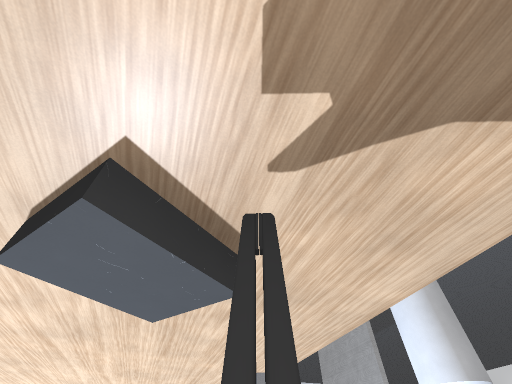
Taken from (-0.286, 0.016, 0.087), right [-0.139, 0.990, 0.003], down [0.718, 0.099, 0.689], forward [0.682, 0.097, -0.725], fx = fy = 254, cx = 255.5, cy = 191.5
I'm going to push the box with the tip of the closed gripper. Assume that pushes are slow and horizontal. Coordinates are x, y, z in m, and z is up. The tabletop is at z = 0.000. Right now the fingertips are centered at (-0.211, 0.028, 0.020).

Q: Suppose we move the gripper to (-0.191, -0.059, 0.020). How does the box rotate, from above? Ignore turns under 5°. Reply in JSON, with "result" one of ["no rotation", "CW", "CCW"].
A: {"result": "CCW"}

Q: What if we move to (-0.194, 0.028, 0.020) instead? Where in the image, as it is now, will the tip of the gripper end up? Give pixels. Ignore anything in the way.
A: (253, 240)
